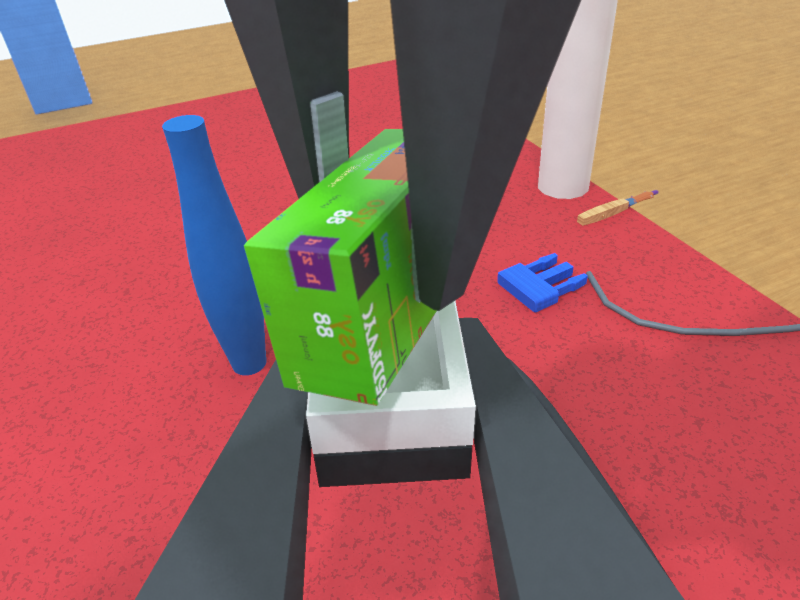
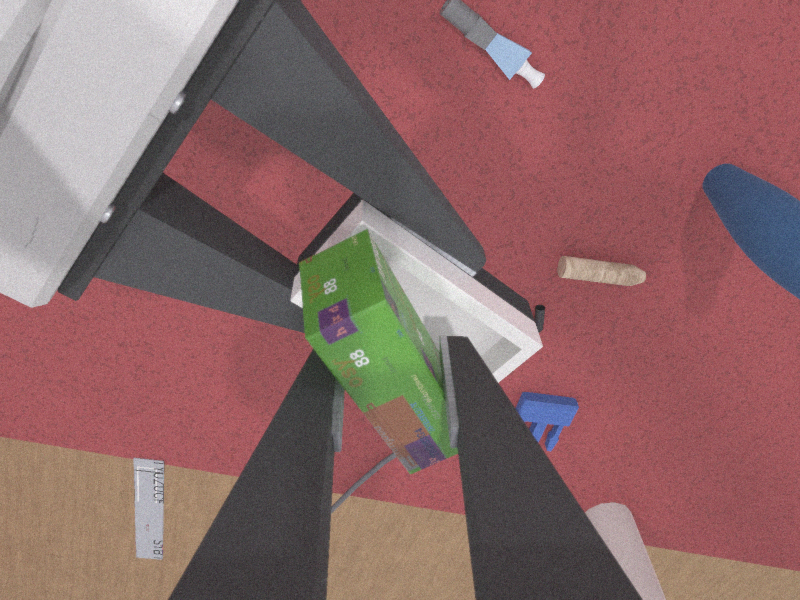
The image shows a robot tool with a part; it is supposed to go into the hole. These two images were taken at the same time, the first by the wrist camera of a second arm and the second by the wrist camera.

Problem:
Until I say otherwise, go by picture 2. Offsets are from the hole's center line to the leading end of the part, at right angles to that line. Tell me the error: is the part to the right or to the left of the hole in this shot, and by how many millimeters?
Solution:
To the left, 11.1 millimeters
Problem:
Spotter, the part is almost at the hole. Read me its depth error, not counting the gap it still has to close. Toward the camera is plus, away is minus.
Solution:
+8.7 mm
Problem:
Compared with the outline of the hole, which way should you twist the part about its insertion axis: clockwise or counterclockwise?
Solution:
Twist it counterclockwise.
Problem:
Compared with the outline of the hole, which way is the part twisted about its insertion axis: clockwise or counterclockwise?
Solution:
It's twisted clockwise.
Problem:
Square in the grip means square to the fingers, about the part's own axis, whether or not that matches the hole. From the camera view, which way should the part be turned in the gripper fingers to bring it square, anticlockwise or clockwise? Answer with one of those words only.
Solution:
clockwise
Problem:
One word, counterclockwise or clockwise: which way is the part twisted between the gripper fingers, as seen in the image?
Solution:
counterclockwise
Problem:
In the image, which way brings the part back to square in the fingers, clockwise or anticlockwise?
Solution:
clockwise
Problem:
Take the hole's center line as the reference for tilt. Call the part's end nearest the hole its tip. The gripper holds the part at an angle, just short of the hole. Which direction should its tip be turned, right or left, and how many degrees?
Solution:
Right, 8 degrees
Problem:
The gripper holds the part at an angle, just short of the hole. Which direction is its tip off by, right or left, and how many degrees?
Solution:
Left, 8 degrees
